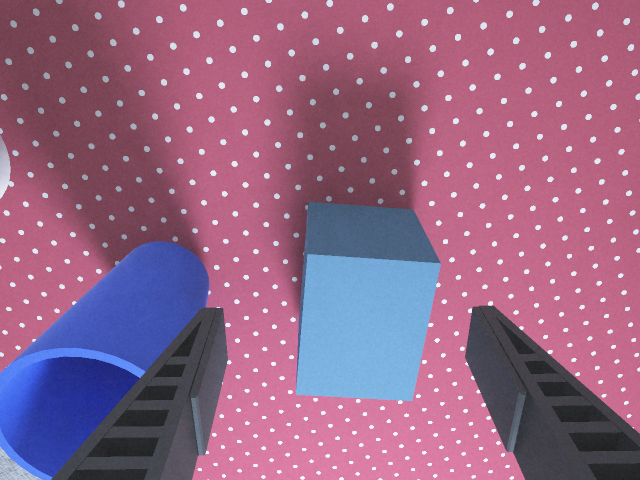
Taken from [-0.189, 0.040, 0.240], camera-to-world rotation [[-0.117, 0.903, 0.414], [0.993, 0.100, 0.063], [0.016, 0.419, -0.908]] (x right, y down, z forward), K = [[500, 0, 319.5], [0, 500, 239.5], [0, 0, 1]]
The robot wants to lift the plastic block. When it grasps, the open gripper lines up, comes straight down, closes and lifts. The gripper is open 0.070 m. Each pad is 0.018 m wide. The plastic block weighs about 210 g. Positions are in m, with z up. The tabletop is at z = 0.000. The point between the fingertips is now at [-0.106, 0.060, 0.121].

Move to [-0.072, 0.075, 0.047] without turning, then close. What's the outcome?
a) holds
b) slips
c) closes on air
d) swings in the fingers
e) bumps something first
a
